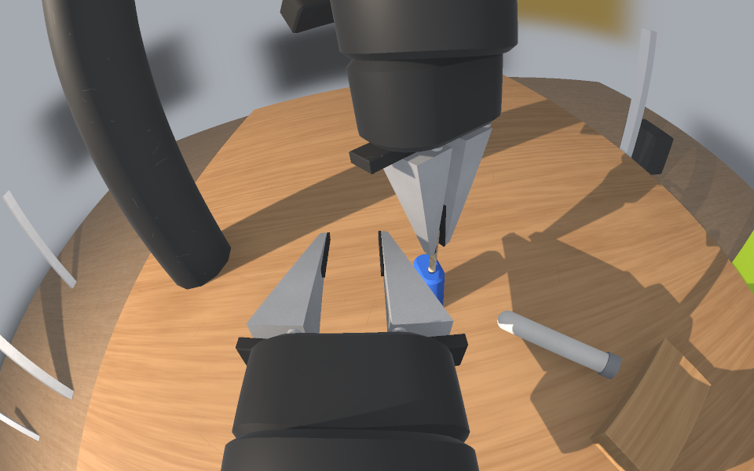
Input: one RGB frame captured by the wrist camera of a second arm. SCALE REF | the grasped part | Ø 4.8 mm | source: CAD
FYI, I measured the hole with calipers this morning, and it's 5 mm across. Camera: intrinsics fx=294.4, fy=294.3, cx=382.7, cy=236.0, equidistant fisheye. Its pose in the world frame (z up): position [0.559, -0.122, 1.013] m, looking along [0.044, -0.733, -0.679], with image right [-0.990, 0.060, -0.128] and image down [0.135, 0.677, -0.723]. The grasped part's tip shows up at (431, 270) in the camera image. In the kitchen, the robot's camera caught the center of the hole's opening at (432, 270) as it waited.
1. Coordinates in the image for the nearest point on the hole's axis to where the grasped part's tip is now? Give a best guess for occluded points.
(432, 270)

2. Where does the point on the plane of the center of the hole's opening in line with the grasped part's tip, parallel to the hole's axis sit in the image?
(431, 270)

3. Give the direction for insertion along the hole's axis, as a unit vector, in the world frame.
[0.00, 0.00, -1.00]

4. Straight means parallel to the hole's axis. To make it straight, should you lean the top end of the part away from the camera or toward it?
toward

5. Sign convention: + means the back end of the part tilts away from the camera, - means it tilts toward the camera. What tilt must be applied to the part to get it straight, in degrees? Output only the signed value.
-11

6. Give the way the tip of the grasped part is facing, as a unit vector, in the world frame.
[0.13, 0.17, -0.98]

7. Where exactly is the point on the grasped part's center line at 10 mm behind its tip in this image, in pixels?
(433, 258)

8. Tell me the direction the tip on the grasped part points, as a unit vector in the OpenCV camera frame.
[0.01, 0.84, 0.54]

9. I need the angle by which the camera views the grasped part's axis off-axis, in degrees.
51°

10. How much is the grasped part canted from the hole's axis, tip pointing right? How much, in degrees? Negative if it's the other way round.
-5

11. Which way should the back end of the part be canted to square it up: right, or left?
It should be canted left.

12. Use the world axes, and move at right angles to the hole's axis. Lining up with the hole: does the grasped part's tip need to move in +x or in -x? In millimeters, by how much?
-x, 0.1 mm

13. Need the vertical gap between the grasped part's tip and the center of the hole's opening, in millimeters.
0.6 mm
